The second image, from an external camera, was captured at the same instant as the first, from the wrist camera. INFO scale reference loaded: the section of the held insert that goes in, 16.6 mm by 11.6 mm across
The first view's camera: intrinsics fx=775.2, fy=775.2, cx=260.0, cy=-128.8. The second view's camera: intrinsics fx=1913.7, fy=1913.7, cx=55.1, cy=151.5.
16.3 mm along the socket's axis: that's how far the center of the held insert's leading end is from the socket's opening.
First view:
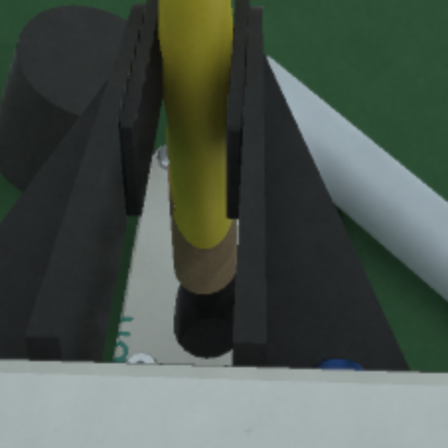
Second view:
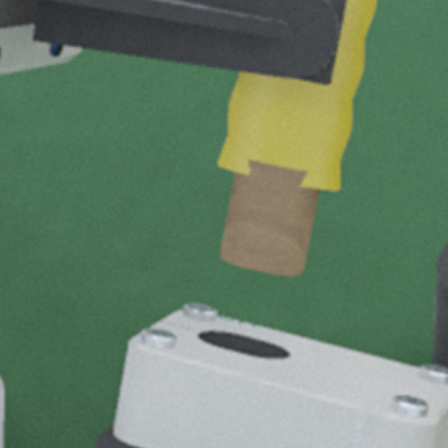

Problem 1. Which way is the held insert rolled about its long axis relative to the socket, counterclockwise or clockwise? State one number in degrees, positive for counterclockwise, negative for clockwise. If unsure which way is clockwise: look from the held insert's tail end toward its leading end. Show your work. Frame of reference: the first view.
Across its leading end, its midline runs from (175, 257) to (234, 250)
Matched to the socket, that would run from (175, 253) to (234, 254)
So it's rolled about 9° counterclockwise
Answer: 9
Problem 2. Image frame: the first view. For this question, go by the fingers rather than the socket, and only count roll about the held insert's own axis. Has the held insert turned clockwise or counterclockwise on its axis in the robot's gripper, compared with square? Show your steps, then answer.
Across its leading end, its midline runs from (175, 257) to (234, 250)
Square in the fingers, that would run from (175, 253) to (234, 254)
So it's rolled about 9° counterclockwise
Answer: Counterclockwise
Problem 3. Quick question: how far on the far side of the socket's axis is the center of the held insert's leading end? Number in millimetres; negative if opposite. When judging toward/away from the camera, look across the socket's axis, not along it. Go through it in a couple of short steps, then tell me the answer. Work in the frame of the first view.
The first view: leading end at (204, 254), socket at (210, 309)
The second view: leading end at (261, 265), socket at (243, 344)
Let g be the gap along the axis, d the offset away from the first view's camera, and s the offset to the right in the first view
s ≈ -0.9 mm
In the first view it looks 9.0 mm out along the axis: 0.54 g + 0.84 d = 9.0
In the second view it looks 16.0 mm out along the axis: 0.97 g - 0.04 d - 0.26 s = 16.0
Solving: g = 16.3 mm, d = 0.3 mm
Answer: 0.3
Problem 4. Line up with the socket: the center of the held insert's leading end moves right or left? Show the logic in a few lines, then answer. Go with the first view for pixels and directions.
Leading end at (204, 254), socket at (210, 309)
Gap along the axis ≈ 16.3 mm
Pushed straight in, it lands at (205, 308)
Its miss has a component of 4.8 px left
Scale that way ≈ 5.13 px/mm
Offset = 4.8 / 5.13 = 0.9 mm
Answer: Right
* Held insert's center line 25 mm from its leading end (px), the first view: (200, 158)
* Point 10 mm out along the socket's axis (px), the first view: (209, 276)
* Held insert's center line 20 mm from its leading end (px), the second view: (280, 166)
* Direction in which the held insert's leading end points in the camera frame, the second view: [-0.17, 0.97, 0.17]
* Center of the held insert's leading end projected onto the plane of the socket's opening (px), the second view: (245, 343)
